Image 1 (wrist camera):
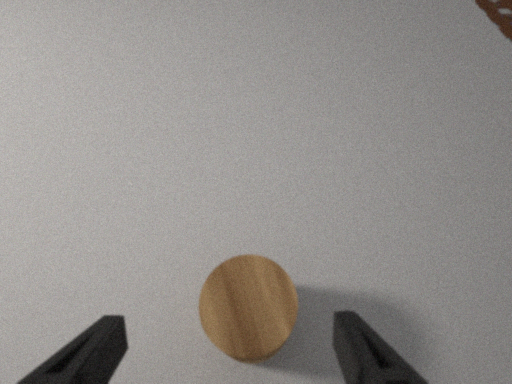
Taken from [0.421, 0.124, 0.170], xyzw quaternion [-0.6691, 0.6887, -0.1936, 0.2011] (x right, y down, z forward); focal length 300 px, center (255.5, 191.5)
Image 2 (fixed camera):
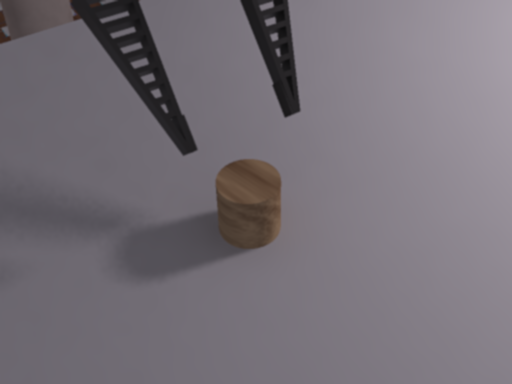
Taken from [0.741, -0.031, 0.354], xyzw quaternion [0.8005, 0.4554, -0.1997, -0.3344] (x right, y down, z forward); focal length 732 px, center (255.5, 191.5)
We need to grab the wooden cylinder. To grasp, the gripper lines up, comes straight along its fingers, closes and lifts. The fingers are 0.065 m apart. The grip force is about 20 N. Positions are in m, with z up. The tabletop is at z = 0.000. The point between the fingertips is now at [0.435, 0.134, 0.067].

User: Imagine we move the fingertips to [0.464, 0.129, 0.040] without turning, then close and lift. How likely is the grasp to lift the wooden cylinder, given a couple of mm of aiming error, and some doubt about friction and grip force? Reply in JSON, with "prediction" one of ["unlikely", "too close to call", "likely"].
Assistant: {"prediction": "too close to call"}
